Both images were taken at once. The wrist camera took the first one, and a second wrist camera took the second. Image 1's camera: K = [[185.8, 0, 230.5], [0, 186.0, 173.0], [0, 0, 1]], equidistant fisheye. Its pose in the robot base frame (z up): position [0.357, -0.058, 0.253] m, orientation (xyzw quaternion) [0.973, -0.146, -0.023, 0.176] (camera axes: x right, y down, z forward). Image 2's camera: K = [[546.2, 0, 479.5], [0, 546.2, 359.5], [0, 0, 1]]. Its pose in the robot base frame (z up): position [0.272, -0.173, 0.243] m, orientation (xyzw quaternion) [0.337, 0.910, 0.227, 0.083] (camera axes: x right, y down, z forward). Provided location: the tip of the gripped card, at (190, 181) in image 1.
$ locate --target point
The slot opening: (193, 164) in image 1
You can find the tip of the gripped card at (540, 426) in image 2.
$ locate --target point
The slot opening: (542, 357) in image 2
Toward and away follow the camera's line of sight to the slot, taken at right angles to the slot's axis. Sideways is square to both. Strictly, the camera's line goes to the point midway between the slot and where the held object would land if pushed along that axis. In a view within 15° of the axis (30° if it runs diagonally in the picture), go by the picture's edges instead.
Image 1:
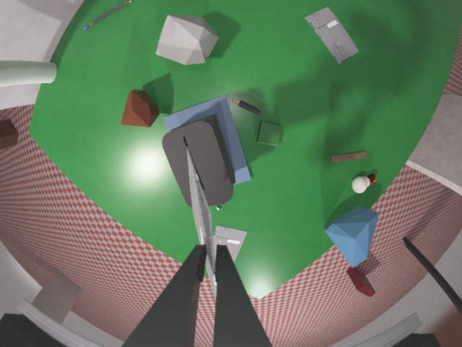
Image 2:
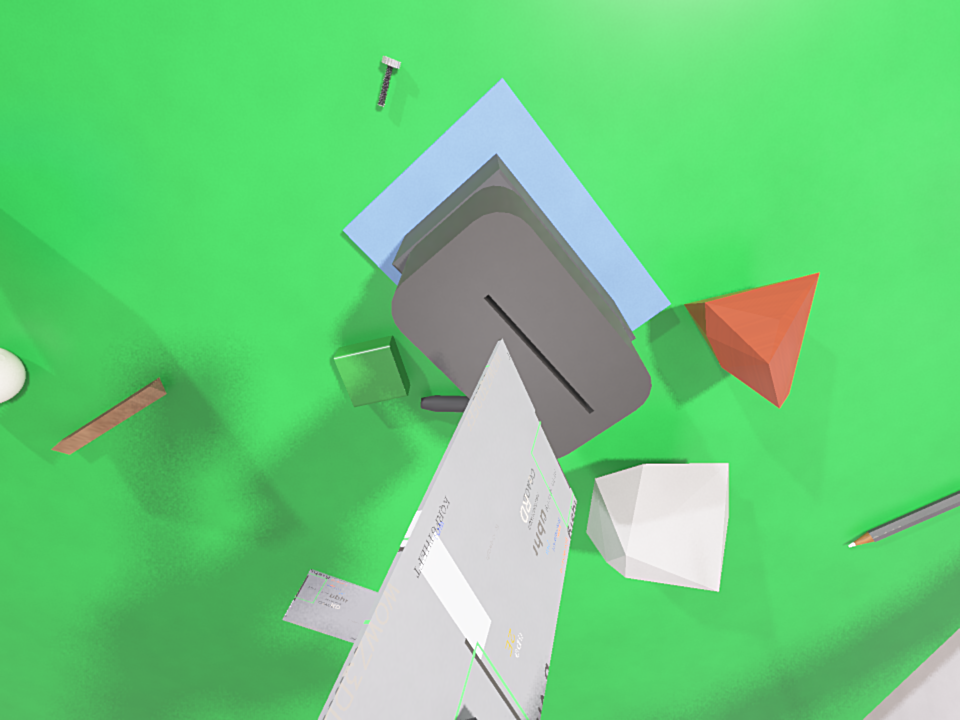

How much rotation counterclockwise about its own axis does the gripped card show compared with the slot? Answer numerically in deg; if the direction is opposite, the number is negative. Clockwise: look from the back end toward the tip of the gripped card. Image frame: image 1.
-17
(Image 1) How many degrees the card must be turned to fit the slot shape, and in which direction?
17° counterclockwise
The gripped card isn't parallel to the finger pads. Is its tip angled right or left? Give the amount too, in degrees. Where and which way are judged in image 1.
left, 16°
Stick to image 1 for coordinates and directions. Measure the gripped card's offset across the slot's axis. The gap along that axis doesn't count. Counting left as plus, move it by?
4 mm
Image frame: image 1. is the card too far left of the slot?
no
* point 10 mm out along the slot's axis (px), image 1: (191, 167)
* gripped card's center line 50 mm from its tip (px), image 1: (199, 219)
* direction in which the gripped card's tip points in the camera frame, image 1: [-0.29, -0.36, 0.89]
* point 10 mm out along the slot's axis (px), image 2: (545, 372)
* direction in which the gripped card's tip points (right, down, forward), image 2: [0.27, -0.53, 0.80]
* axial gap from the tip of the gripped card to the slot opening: 38 mm
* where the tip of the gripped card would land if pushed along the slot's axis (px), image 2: (529, 358)
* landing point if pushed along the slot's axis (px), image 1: (197, 165)
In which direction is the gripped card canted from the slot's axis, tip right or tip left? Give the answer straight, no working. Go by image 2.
right
